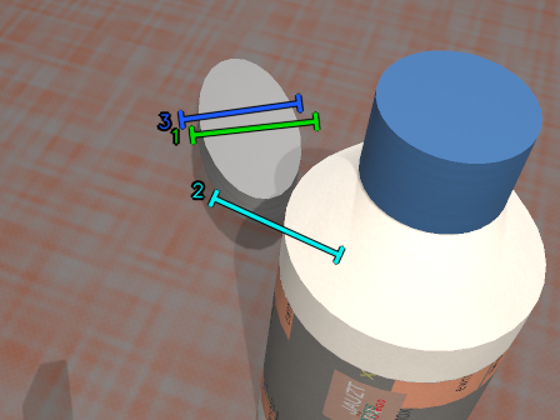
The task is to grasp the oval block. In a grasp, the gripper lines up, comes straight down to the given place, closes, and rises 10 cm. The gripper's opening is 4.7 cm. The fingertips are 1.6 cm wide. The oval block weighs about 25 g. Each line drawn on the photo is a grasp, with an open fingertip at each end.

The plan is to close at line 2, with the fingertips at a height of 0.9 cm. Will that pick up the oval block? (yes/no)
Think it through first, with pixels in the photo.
Open fingertips: [213, 198] and [339, 255]
Way in: a finger hits the oval block at [224, 172].
Answer: no
